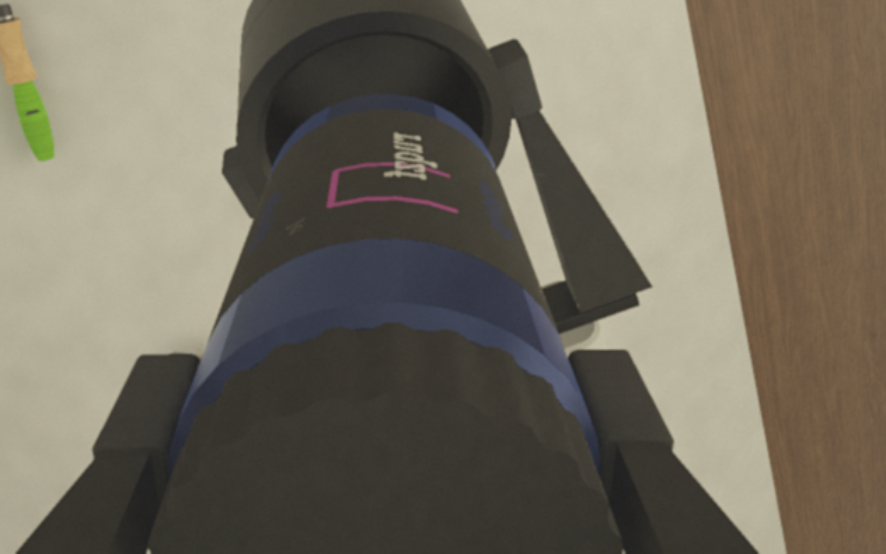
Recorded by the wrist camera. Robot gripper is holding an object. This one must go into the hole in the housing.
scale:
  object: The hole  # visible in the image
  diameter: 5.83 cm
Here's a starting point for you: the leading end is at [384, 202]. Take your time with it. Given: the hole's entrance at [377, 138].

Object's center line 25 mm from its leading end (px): [384, 253]
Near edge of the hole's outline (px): [356, 42]
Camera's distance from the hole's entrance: 19.3 cm
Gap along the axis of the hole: 23.1 mm
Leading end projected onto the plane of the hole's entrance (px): [372, 147]
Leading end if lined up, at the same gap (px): [389, 193]
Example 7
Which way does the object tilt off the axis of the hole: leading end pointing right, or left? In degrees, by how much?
5 degrees right
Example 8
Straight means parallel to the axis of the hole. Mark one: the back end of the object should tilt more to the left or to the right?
right
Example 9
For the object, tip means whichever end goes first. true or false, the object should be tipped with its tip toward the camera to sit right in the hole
true
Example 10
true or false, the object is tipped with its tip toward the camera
false
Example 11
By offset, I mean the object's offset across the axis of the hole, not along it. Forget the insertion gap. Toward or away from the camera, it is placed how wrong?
Too far away from the camera
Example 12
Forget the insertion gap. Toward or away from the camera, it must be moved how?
Toward the camera
